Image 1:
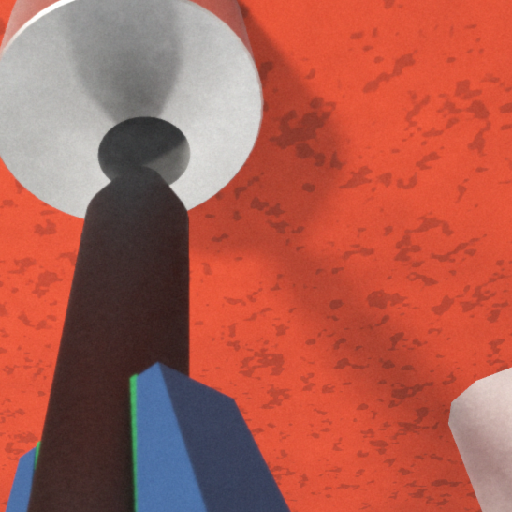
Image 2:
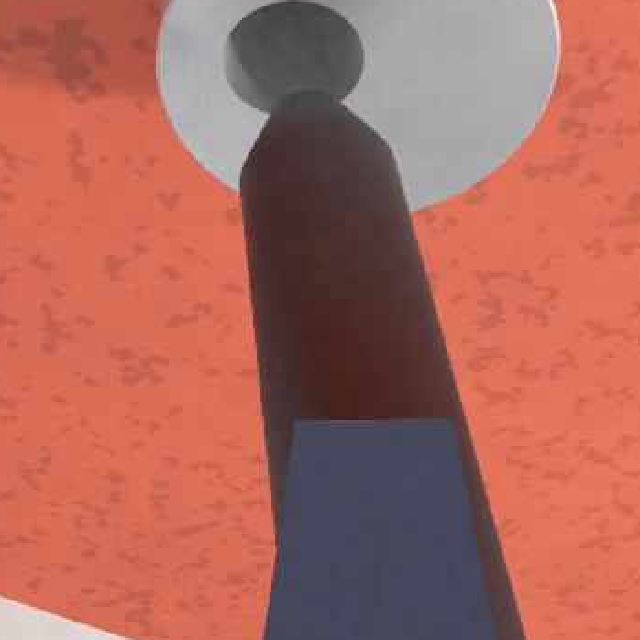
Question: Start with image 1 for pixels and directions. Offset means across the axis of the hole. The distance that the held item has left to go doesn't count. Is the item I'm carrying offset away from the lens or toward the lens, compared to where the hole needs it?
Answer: It's offset toward the lens.
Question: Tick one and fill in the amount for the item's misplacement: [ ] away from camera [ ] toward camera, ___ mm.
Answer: Toward camera, 2 mm
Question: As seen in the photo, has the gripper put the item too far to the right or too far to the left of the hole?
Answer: It has put it too far to the left.
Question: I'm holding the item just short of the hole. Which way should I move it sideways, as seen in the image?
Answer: Right.
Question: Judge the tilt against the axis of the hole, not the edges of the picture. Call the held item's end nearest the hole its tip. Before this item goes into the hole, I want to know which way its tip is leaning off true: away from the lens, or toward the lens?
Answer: Away from the lens
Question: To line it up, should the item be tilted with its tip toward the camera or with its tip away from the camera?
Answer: Tilt it 4° with its tip toward the camera.
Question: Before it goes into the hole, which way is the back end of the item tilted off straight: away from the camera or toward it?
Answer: The back end is tilted 4° toward the camera.
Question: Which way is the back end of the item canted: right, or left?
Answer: It's canted left.
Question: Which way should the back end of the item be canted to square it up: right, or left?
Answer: It should be canted right.
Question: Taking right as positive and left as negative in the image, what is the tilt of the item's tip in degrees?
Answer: 3°
